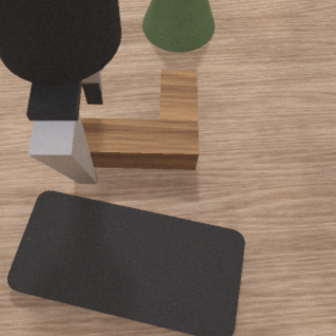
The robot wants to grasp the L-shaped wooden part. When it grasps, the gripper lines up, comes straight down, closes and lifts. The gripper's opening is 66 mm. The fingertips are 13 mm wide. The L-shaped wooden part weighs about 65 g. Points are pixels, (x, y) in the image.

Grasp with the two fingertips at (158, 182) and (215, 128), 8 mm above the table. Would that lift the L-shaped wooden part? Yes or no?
No
